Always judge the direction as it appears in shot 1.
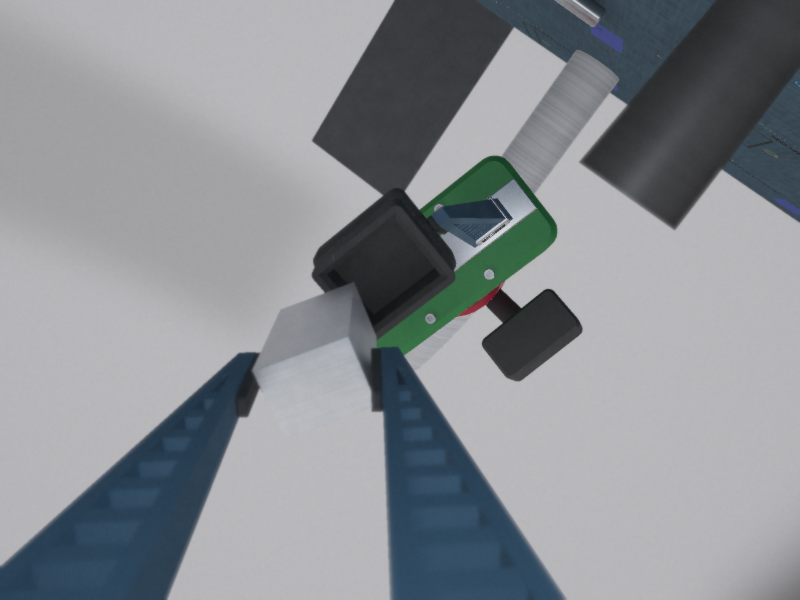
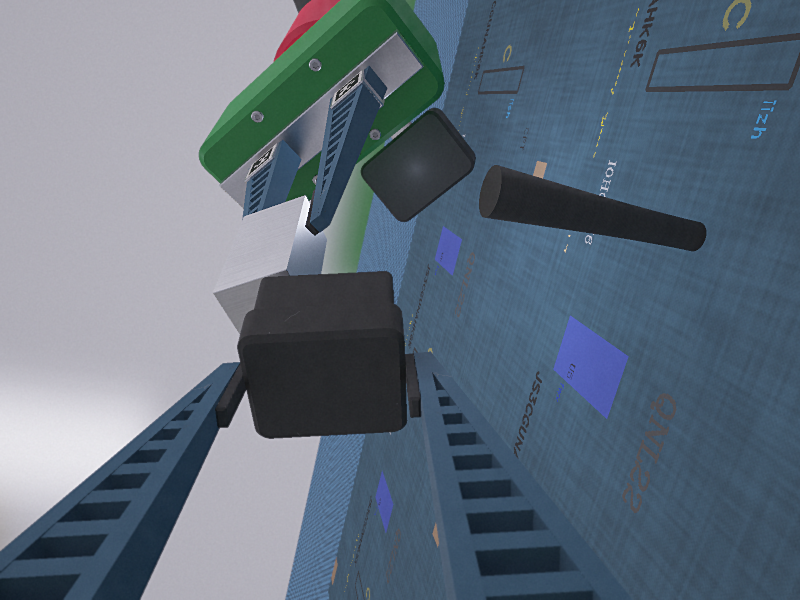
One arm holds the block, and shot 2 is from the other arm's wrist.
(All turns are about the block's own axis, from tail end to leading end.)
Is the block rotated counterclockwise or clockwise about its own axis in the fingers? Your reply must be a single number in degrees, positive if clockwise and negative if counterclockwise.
-19
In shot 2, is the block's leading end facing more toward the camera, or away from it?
toward
